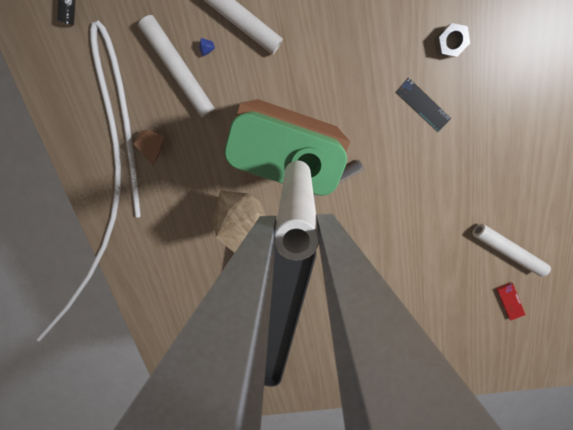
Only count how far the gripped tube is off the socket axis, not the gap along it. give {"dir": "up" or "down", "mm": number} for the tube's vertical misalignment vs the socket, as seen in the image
{"dir": "down", "mm": 2.3}
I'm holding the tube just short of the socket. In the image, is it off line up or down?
down
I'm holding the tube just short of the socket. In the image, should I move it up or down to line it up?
up
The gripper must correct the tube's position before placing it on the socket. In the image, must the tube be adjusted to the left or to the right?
To the right
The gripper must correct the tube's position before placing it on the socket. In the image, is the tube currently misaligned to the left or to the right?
To the left
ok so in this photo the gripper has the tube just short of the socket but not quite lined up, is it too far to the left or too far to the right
too far to the left
